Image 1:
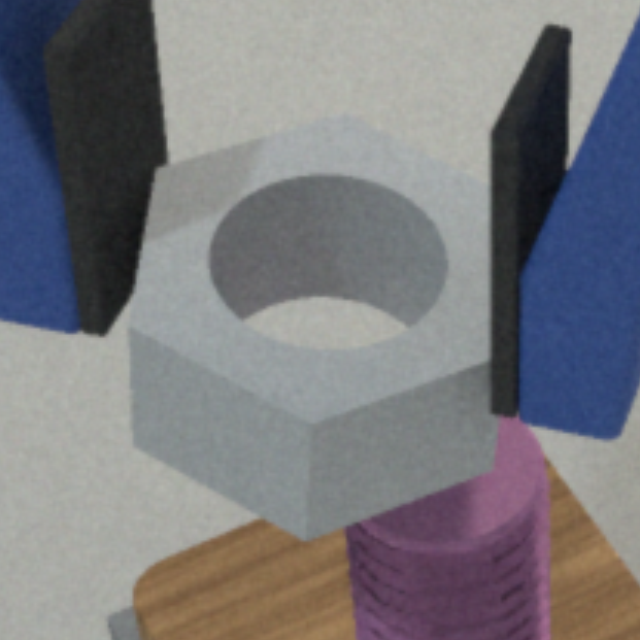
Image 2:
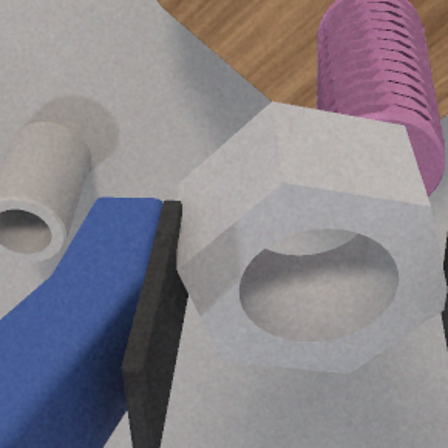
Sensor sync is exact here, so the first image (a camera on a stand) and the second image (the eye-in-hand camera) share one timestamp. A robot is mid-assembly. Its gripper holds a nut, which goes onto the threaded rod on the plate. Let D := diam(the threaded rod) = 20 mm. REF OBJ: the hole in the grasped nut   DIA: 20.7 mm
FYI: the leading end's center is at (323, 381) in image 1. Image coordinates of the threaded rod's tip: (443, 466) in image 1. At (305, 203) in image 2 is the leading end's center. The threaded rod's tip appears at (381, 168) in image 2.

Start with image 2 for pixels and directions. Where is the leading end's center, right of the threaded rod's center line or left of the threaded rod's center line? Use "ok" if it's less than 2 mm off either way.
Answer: Left

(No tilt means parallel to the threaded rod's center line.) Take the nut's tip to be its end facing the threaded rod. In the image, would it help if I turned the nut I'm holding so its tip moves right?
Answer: Yes

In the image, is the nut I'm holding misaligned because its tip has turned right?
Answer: No

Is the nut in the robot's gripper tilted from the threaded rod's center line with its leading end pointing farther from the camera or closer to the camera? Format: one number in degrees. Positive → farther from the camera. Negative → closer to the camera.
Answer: -1.0

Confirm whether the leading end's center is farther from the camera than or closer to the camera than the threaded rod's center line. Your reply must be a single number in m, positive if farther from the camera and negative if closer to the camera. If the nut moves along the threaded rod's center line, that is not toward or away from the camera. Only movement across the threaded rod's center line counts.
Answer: -0.0011

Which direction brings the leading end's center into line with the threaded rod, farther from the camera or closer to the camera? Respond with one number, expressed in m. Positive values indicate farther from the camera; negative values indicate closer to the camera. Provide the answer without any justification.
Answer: 0.0011
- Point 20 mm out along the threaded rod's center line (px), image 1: (434, 323)
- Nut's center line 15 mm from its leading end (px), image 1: (328, 274)
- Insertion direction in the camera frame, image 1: [-0.06, 0.70, 0.71]
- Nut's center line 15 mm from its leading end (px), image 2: (317, 277)
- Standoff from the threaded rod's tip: 0.0087 m
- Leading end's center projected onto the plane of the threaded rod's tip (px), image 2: (306, 166)
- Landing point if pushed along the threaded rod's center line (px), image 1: (330, 441)

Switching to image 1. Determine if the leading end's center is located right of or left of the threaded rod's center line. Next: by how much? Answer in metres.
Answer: Left, 0.0104 m

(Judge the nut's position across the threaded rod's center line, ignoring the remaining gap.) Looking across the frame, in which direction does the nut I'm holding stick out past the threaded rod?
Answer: To the left.
